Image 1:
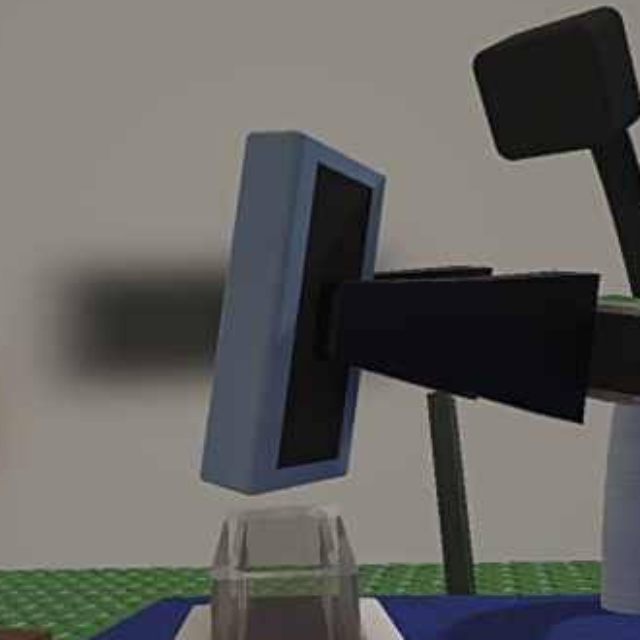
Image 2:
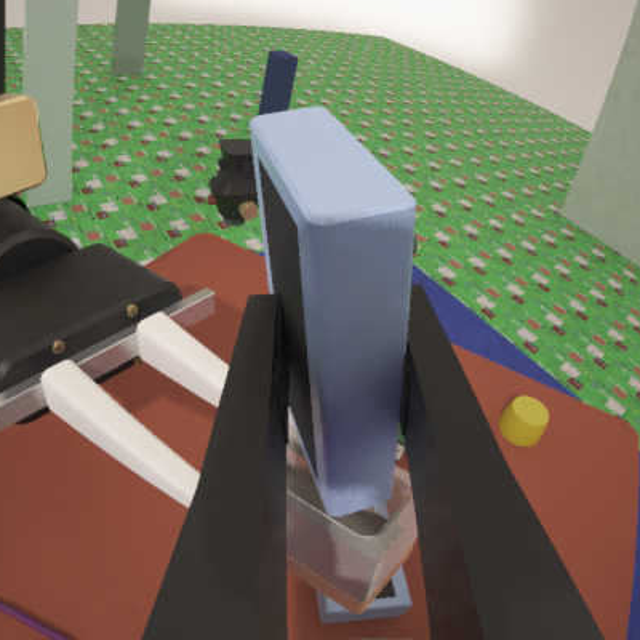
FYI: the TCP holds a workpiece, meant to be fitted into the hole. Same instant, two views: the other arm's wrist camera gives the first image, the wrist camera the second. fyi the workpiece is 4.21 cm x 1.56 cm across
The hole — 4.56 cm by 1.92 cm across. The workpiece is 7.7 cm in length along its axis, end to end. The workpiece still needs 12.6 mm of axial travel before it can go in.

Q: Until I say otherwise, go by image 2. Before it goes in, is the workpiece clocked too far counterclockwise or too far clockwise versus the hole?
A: clockwise
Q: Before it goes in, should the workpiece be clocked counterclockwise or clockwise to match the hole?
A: counterclockwise
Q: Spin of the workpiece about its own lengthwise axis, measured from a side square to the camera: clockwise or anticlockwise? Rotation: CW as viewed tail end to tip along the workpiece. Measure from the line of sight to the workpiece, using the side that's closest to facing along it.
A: anticlockwise
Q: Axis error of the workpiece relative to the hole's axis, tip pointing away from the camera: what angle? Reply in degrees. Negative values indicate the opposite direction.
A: 8
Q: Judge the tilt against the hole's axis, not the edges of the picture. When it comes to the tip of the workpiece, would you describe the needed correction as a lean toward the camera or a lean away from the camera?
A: Toward
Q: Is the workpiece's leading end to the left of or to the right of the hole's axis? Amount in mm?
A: 3 mm right
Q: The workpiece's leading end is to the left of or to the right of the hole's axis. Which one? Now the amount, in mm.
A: 3 mm right
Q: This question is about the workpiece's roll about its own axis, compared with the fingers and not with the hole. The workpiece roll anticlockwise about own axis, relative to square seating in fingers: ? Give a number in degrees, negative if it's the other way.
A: 16
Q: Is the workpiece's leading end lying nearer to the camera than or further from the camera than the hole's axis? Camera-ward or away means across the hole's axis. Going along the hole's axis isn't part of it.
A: nearer
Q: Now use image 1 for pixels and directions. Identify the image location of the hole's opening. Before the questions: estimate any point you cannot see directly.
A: (282, 535)
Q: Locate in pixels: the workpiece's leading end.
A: (278, 477)
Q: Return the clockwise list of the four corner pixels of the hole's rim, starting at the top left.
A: (245, 511), (318, 509), (332, 566), (235, 570)
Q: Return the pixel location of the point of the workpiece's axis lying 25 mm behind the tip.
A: (292, 371)
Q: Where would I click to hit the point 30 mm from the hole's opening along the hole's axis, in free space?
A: (278, 404)
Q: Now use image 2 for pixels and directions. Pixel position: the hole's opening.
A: (319, 470)
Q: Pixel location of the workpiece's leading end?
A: (333, 442)
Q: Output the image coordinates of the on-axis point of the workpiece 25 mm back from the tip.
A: (330, 374)
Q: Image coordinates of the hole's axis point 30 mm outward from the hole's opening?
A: (329, 387)
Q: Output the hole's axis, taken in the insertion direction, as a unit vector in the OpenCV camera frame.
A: [-0.06, 0.88, 0.46]
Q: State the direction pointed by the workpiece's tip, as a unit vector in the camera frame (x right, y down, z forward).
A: [0.06, 0.82, 0.57]
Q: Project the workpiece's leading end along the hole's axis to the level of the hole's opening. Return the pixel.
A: (328, 474)
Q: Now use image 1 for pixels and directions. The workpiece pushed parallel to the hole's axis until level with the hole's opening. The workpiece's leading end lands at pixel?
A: (280, 532)
